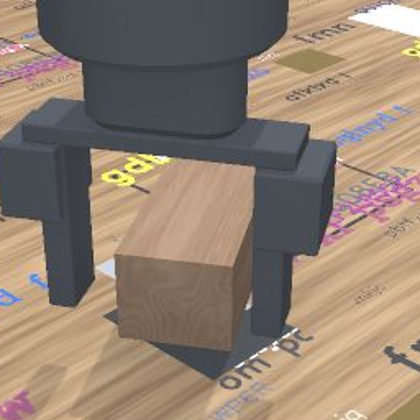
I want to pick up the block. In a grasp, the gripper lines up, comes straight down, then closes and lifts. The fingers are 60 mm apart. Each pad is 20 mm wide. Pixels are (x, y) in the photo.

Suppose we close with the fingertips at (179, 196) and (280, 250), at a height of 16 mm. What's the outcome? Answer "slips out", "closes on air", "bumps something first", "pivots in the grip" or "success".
bumps something first
